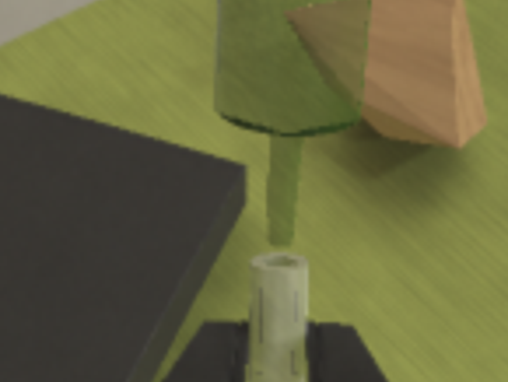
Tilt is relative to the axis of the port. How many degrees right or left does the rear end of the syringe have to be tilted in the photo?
1.8° left.
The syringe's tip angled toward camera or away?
away
